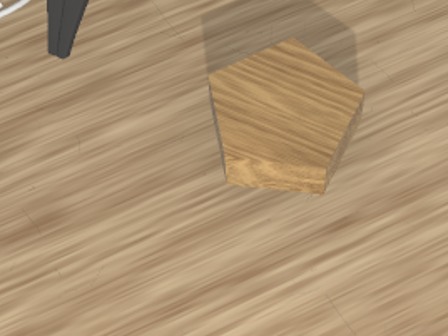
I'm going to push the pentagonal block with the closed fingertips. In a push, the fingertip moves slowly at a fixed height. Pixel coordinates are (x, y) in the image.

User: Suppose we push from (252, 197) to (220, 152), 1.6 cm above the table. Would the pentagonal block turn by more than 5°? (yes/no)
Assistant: yes

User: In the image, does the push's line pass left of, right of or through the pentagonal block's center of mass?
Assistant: Left of it

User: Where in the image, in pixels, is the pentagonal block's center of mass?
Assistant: (283, 119)

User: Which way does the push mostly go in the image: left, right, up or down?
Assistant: up
